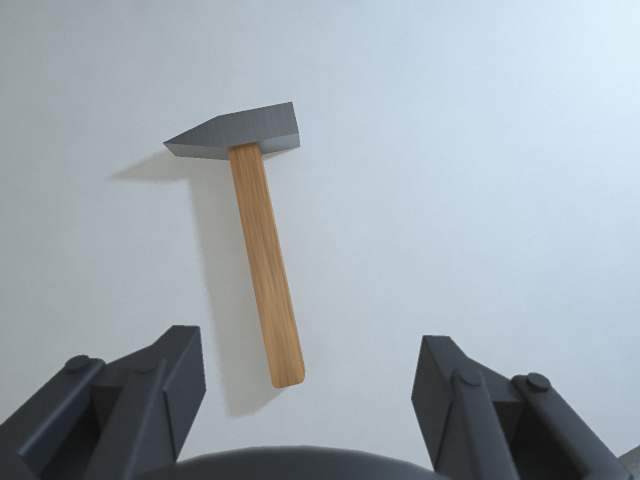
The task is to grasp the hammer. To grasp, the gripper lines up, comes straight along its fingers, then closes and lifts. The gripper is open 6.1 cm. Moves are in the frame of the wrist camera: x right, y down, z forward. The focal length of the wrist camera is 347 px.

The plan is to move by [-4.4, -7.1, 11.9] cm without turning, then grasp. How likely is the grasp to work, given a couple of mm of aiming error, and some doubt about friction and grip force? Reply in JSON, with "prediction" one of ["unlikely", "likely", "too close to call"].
{"prediction": "unlikely"}
